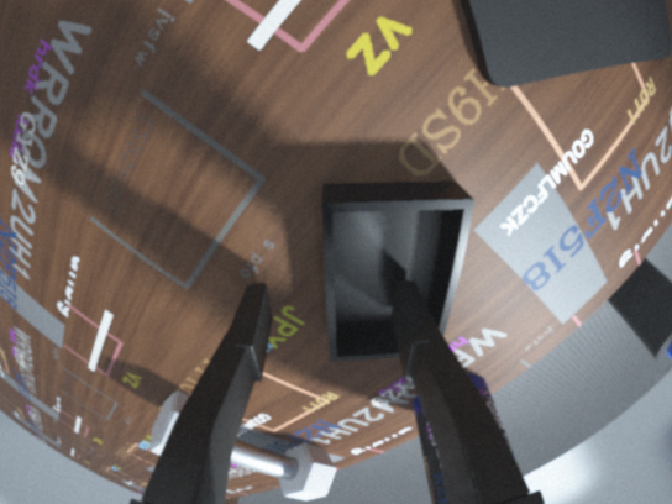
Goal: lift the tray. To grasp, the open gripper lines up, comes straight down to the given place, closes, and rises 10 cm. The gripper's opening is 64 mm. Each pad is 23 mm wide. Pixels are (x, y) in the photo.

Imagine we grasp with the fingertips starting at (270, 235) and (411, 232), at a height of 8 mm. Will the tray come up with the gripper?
Yes
